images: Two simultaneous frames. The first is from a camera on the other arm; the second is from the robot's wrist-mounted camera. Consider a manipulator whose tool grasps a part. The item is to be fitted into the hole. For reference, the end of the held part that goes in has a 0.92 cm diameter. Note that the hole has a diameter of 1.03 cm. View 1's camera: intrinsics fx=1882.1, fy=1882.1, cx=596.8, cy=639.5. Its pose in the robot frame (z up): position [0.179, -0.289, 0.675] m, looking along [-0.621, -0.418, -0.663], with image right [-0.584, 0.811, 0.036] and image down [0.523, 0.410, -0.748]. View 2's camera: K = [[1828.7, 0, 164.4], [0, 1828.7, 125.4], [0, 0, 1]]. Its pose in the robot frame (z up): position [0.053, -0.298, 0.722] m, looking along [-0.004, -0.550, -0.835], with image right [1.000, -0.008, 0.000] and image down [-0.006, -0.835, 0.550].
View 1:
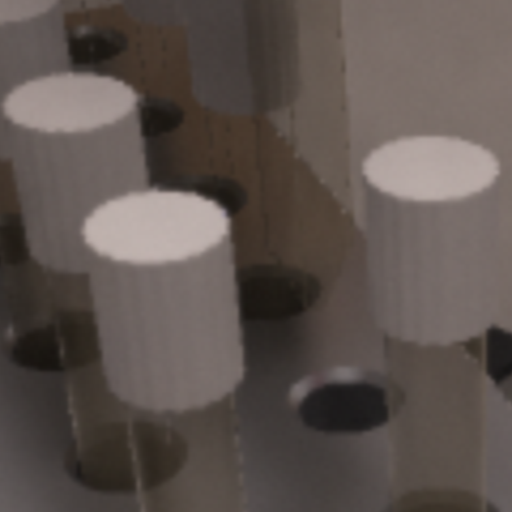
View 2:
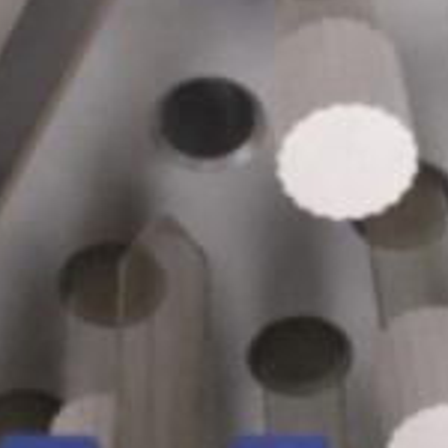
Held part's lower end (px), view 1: [315, 306]
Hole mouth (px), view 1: [346, 399]
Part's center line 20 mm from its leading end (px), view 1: [302, 133]
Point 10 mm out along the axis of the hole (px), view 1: [341, 318]
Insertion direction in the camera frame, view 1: [-0.04, 0.75, 0.66]
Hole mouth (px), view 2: [207, 125]
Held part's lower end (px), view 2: [164, 221]
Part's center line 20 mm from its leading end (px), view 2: [164, 344]
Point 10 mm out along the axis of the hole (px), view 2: [209, 179]
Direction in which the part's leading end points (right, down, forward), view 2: [0.00, -0.55, 0.84]
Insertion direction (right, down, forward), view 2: [0.00, -0.55, 0.84]
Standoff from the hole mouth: 6.1 mm
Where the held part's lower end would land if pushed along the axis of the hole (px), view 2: [164, 188]
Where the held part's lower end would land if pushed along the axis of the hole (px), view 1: [318, 354]
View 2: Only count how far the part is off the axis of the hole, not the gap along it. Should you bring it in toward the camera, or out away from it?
In toward the camera
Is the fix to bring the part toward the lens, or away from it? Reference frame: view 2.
Toward the lens, 8.0 mm.
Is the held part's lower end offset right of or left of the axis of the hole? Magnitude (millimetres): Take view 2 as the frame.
4.7 mm left
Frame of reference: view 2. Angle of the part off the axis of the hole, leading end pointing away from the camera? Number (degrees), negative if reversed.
0
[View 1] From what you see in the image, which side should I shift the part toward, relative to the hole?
The right
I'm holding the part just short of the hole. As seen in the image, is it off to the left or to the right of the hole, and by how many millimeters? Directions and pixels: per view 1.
To the left, 2.6 mm
